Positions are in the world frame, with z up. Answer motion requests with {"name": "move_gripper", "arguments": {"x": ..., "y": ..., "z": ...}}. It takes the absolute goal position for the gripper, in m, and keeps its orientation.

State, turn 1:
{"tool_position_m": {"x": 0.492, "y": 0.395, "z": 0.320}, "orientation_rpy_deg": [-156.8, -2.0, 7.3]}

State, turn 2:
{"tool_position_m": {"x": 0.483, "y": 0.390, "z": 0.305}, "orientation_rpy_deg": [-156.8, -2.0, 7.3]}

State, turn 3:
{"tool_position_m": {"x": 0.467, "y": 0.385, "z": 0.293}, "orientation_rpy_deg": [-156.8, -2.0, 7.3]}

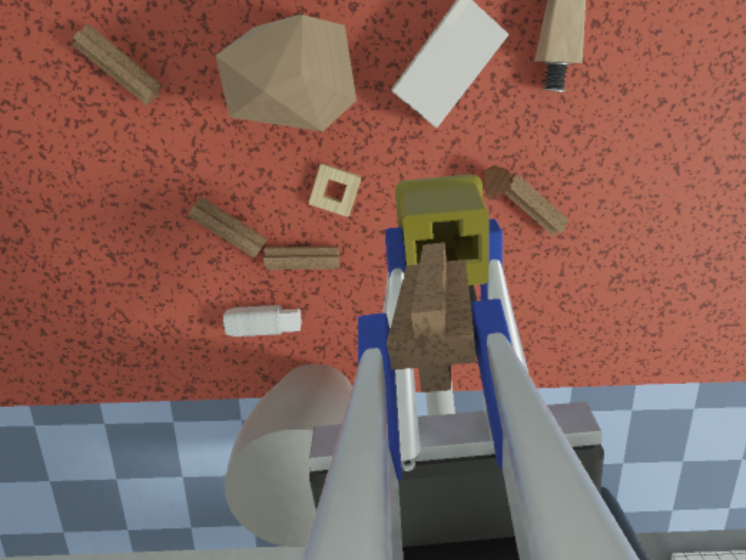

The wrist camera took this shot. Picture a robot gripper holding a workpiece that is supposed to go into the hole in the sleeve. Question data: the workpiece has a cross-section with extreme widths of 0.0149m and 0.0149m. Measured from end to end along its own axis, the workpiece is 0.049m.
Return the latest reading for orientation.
[-156.8, -2.0, 7.3]
